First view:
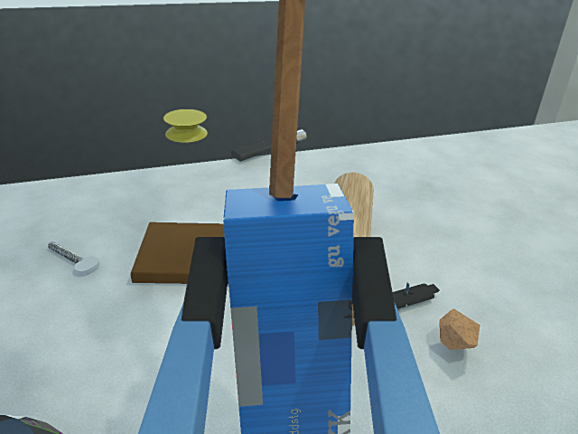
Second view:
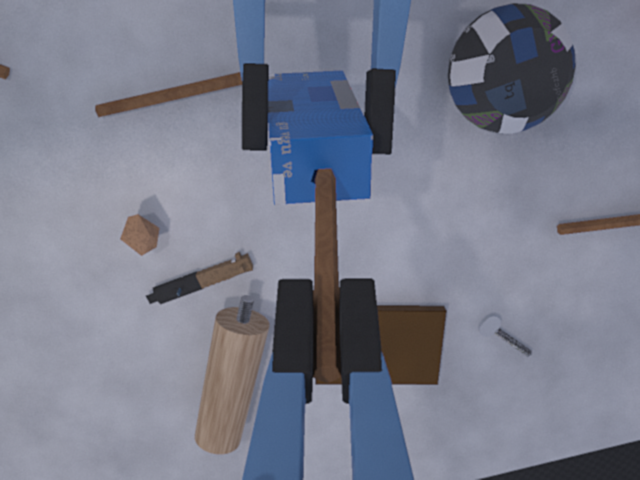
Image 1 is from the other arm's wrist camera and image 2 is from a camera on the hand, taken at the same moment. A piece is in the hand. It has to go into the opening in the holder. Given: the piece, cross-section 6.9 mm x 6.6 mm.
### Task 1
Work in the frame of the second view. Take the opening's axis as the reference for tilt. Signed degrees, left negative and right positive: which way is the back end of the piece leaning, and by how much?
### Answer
-7°

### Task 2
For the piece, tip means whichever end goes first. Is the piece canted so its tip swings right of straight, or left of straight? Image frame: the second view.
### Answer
Right

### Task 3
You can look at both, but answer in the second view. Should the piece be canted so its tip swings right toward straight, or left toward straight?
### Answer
Left

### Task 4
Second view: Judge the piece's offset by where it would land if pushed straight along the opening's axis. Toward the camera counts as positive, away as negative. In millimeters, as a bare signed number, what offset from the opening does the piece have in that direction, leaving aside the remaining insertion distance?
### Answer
0.7

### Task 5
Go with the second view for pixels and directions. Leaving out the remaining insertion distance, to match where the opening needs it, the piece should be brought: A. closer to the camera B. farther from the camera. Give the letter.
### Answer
B

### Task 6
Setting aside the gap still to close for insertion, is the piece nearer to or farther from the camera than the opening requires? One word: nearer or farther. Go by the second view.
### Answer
nearer

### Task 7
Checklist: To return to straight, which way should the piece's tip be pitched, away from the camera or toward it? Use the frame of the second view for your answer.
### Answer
The tip should be pitched 7° away from the camera.

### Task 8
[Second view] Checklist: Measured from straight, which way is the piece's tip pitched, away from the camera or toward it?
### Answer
The tip is pitched 7° toward the camera.

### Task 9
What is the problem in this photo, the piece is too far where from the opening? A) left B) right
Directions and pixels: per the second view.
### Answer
B
